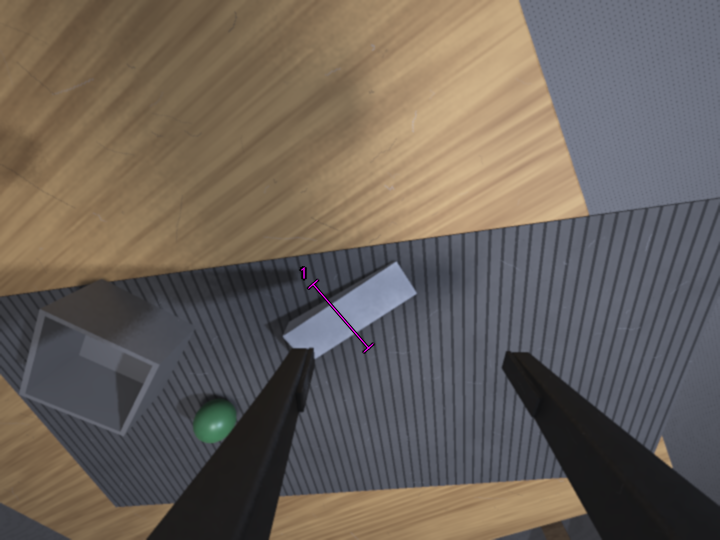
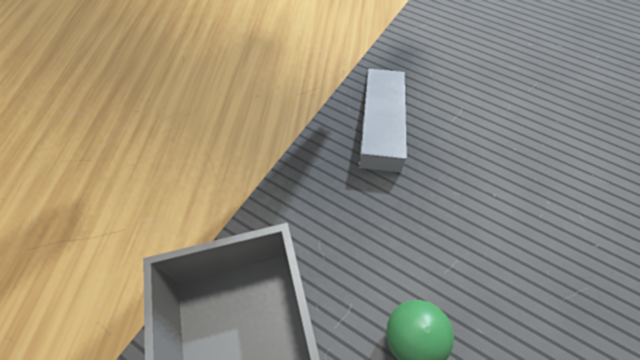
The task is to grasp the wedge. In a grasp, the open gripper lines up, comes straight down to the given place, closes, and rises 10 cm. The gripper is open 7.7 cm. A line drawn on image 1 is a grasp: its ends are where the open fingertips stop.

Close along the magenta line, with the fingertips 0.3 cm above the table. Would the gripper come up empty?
No.

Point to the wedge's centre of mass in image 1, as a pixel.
(336, 319)
